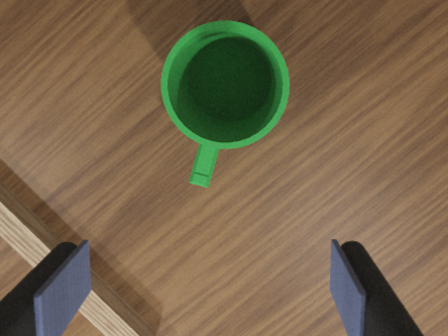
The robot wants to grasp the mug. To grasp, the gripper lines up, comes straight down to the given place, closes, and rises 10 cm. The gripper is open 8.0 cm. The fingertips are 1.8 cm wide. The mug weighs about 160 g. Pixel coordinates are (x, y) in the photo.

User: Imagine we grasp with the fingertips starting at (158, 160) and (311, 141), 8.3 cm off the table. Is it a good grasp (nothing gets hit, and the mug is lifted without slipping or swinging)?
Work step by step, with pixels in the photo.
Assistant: Way in: clear.
Between the pads: nothing. They close 0.8 cm short of it.
Answer: No
